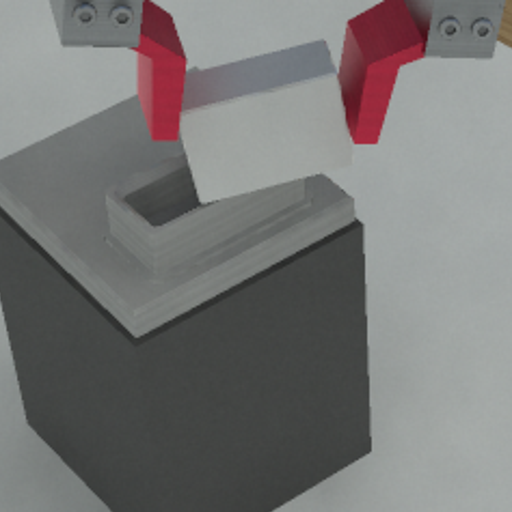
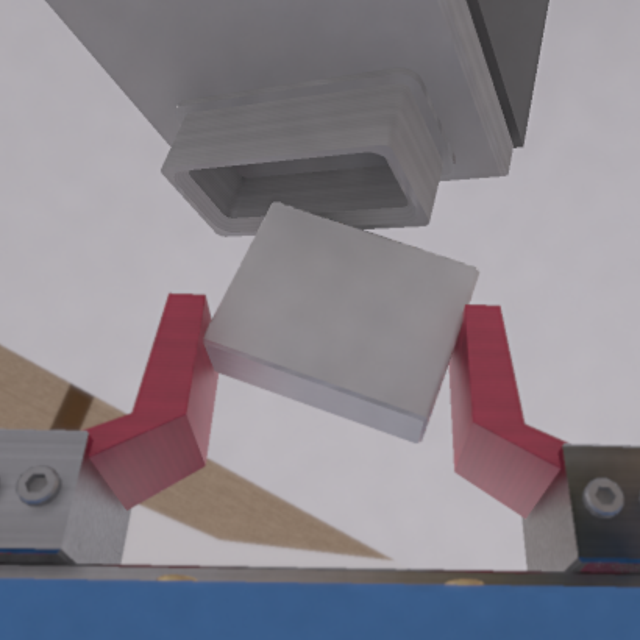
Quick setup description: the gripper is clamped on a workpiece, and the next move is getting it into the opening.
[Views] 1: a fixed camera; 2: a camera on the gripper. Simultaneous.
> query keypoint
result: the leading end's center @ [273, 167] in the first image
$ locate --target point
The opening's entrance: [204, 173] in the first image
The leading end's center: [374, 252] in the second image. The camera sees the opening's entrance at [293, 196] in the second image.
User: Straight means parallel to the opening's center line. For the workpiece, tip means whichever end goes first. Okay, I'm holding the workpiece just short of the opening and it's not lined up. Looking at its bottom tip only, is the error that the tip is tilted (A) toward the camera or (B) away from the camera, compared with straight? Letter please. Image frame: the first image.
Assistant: B

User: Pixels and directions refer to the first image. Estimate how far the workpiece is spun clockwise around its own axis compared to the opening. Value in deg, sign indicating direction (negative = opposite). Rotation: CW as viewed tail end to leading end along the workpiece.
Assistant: 25

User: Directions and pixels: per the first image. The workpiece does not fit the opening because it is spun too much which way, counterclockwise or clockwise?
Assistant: clockwise

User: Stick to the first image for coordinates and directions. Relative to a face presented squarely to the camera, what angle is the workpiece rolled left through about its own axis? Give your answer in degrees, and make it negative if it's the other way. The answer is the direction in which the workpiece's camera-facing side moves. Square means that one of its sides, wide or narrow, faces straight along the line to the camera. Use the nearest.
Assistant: -3

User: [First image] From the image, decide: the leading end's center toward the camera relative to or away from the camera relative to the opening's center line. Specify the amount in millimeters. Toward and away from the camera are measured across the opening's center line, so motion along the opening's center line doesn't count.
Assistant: 4 mm toward

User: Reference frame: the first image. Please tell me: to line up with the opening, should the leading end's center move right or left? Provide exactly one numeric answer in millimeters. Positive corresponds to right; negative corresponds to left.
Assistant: -17

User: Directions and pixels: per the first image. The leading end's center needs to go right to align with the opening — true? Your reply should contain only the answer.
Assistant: no

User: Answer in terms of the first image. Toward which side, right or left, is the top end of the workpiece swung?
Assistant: left

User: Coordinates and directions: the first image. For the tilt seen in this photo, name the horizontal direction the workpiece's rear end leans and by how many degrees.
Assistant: Left, 7°

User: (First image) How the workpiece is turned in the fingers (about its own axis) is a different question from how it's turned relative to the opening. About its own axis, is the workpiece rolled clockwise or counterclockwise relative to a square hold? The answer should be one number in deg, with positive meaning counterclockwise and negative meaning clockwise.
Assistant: 1

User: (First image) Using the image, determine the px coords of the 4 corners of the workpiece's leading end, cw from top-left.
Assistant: [193, 170], [341, 131], [353, 164], [202, 204]

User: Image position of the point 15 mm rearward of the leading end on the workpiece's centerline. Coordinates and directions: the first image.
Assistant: [262, 122]

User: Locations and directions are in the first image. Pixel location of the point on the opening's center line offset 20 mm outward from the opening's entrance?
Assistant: [197, 109]

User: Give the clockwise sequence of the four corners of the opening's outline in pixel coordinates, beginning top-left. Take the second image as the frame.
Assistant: [181, 178], [378, 159], [408, 215], [223, 226]

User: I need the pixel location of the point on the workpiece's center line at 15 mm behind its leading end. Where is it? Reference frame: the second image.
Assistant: [345, 320]

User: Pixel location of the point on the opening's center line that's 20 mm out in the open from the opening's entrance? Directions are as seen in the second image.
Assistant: [260, 290]

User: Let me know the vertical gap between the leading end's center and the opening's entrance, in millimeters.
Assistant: 4

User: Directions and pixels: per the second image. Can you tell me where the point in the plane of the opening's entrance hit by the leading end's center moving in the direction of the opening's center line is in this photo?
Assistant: [378, 235]

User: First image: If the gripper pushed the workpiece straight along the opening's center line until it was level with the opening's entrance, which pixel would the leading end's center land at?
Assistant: [273, 179]

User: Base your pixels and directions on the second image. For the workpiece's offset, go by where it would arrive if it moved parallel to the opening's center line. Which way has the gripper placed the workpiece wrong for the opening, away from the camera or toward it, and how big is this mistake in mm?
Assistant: Away from the camera, 3 mm.

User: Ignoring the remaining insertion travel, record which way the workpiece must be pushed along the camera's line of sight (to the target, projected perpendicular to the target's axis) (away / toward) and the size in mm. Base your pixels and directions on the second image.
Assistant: Toward, 3 mm
